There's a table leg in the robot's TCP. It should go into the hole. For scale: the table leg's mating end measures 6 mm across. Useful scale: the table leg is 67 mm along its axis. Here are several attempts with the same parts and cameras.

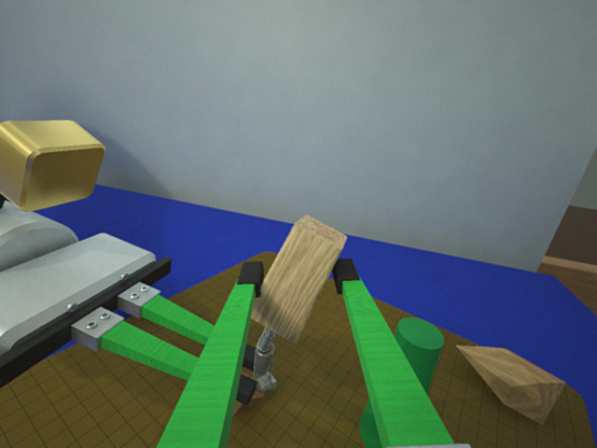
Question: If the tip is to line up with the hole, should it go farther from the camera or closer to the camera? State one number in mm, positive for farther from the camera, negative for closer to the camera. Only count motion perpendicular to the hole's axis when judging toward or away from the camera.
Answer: 2.7
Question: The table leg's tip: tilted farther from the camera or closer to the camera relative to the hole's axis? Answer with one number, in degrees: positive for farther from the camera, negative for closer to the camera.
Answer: -1
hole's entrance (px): [265, 348]
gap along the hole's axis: 3.1 mm

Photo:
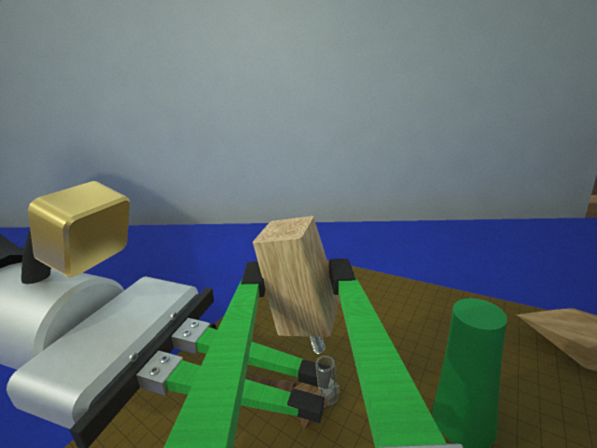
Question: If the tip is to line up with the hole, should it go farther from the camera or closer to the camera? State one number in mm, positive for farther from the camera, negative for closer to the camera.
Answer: -3.3
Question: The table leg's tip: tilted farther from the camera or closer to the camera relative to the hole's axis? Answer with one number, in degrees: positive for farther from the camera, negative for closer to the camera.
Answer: 0
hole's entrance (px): [325, 362]
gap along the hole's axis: 5.9 mm

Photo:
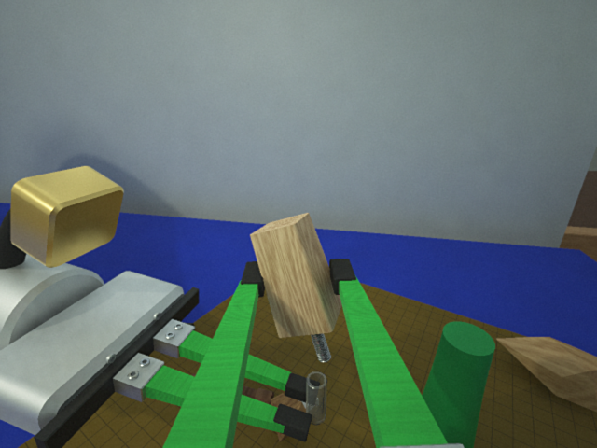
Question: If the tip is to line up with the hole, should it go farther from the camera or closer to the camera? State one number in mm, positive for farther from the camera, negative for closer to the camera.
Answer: -1.5
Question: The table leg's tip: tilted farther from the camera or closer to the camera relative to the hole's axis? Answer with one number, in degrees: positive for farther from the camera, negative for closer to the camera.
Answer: -10
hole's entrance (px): [316, 379]
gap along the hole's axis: 12.0 mm

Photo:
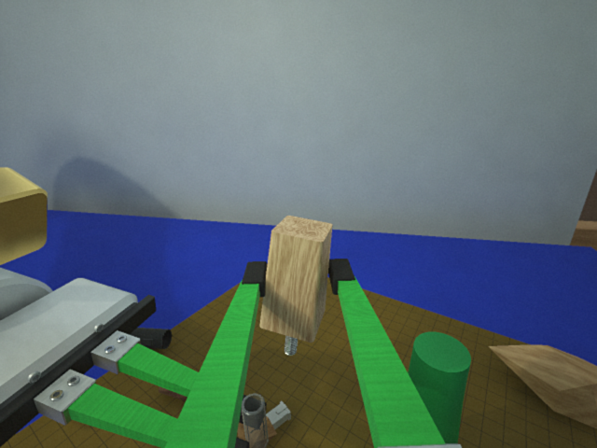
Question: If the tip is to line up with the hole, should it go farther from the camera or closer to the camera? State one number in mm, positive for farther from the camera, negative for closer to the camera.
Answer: -23.3
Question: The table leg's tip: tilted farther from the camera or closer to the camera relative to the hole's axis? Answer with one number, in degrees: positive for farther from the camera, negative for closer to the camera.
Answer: 1
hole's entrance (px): [252, 403]
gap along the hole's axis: 2.4 mm

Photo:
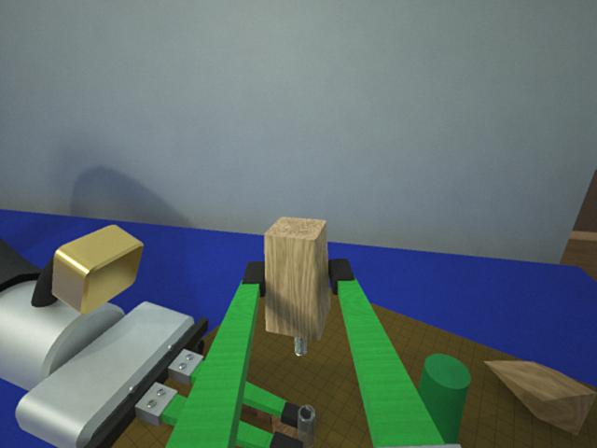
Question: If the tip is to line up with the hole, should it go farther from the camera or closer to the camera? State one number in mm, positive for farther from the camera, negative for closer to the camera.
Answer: 0.7
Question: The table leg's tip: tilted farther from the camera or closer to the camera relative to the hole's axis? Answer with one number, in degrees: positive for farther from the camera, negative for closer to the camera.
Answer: 0
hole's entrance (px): [306, 412]
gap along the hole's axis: 45.1 mm

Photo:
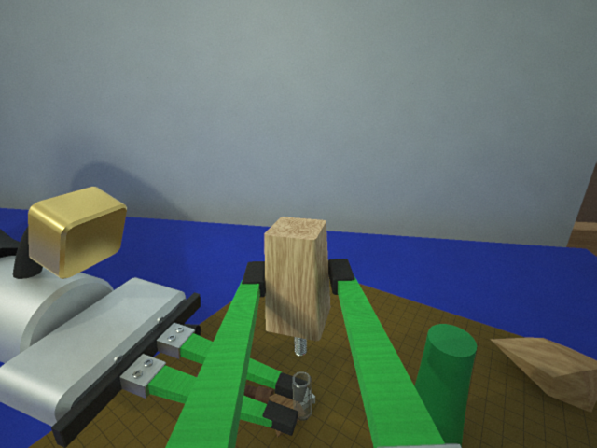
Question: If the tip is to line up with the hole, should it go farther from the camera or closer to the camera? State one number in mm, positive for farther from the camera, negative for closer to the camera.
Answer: 0.0
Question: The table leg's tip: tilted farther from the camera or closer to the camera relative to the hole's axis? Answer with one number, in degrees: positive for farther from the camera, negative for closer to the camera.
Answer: 0
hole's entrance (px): [301, 379]
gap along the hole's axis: 18.7 mm

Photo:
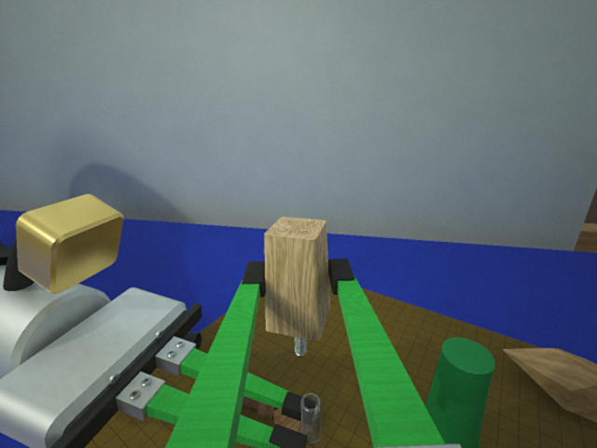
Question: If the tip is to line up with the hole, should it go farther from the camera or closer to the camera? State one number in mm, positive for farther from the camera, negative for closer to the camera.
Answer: -12.0
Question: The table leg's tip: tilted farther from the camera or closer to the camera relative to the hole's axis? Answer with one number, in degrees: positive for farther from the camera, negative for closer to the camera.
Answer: 0
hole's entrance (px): [310, 401]
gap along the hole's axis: 19.7 mm
